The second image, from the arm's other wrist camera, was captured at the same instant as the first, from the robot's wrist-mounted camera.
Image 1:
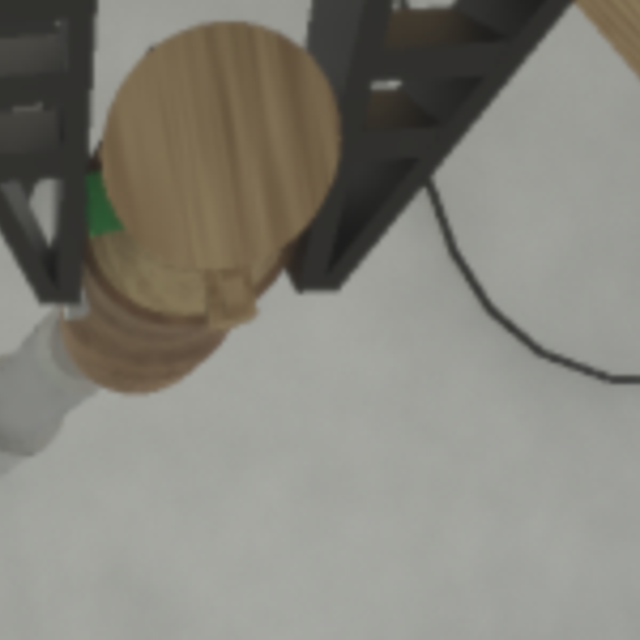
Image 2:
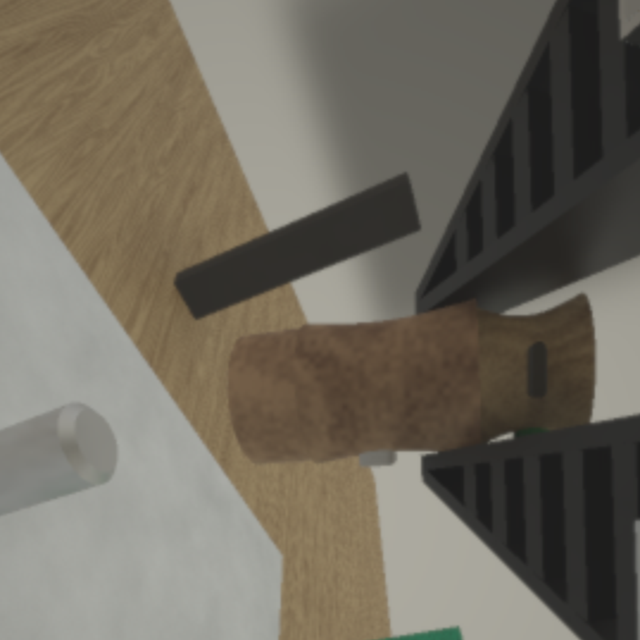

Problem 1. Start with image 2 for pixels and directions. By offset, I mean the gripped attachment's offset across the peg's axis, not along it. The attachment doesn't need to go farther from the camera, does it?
No, it doesn't.
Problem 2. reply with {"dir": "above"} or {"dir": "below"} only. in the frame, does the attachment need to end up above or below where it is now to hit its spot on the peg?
{"dir": "above"}
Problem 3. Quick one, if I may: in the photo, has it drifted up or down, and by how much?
Down, 2 mm
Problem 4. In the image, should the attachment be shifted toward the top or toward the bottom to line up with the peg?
Toward the top
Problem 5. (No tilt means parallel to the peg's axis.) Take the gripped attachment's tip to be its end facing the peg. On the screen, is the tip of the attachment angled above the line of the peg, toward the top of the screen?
Yes
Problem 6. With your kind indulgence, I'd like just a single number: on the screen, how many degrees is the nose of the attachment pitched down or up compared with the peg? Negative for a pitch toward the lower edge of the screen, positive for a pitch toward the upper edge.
+12°
